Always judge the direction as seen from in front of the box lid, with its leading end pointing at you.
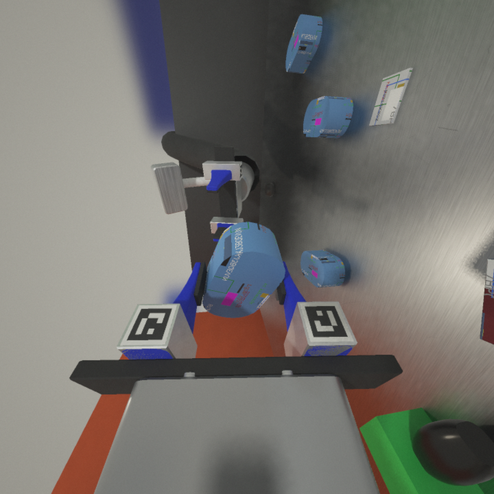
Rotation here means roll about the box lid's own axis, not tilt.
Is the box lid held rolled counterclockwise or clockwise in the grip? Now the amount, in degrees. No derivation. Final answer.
Counterclockwise, 24°
